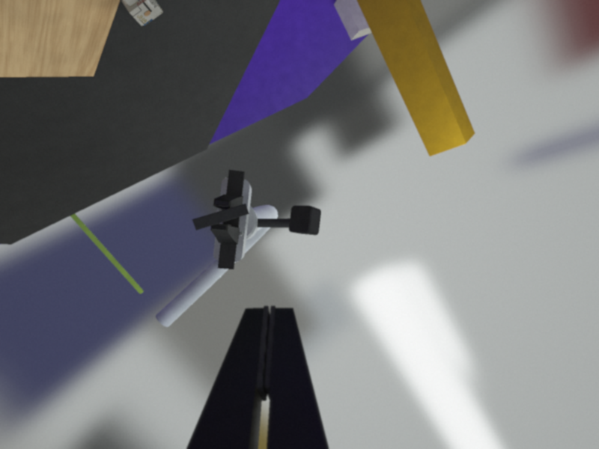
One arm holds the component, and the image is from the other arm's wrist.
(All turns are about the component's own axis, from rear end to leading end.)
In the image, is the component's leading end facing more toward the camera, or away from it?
Toward
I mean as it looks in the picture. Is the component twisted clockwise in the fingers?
No
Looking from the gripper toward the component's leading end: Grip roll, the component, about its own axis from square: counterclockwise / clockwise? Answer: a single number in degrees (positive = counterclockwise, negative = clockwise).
-24.7
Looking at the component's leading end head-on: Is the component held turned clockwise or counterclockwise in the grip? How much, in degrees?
24.7° counterclockwise
